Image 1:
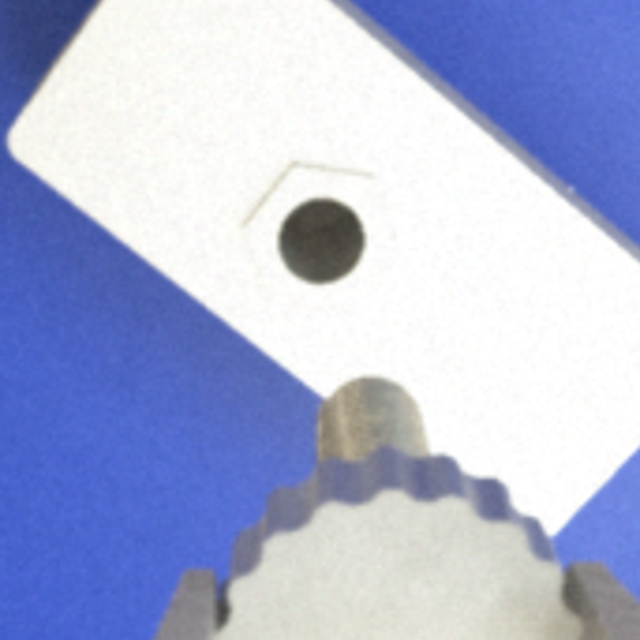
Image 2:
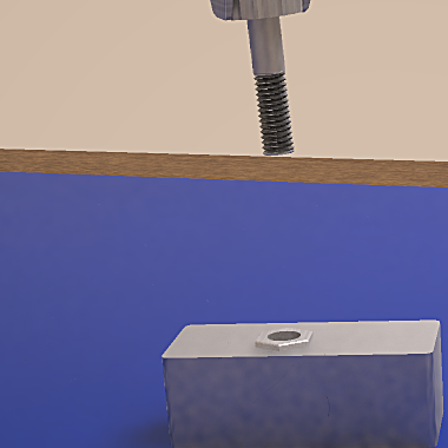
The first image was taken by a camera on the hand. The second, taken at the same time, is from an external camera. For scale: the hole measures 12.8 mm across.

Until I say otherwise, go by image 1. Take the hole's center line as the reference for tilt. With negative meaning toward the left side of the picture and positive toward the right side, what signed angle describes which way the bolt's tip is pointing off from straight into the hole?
+2°
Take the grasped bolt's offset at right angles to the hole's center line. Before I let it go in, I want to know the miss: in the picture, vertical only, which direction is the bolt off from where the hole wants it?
Down
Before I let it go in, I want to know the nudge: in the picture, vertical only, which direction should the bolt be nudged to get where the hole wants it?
Up
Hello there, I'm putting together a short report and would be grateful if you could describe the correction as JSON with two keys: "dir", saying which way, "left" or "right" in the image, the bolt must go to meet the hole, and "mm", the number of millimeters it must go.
{"dir": "left", "mm": 2.0}
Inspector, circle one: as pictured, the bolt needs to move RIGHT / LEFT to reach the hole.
Left
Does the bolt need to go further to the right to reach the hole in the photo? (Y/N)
N
